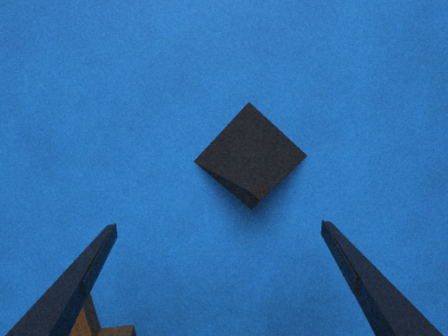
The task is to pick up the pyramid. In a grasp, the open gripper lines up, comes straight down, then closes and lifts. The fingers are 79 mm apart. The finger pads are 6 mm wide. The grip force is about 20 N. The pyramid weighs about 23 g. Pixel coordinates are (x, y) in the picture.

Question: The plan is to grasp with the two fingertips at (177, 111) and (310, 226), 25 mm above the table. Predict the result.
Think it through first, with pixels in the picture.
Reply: Way in: clear.
The fingers overlap it by 16 mm from their tips.
Width at the pads: 18 mm
Once gripped, the pads press on it about 25° from head-on.
Weight: about 23 g
Center of mass: (252, 166), 1 mm horizontally from the middle of where it's gripped
The pads can hold that.
Answer: It's held firmly, and lifts cleanly.
